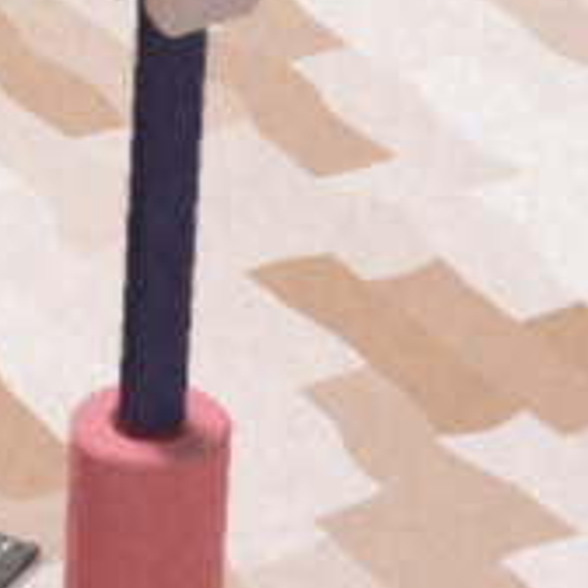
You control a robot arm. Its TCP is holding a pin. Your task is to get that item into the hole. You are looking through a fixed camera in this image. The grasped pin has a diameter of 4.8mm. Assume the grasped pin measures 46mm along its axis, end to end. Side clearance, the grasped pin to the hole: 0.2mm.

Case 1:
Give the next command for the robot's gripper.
It's lined up and straight, so slide it straight in.
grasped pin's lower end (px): x=151, y=418
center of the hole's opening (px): x=150, y=419
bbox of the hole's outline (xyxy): [113, 400, 187, 440]
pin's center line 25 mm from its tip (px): x=168, y=99
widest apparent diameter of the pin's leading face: 54 px
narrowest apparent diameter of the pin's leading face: 29 px
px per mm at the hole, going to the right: 14.4
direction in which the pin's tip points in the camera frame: [-0.07, 0.91, 0.41]

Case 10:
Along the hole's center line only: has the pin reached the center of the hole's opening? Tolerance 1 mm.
yes
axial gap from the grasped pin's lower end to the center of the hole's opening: 0.2 mm
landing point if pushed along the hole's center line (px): x=151, y=420
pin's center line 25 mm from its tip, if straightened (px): x=166, y=98
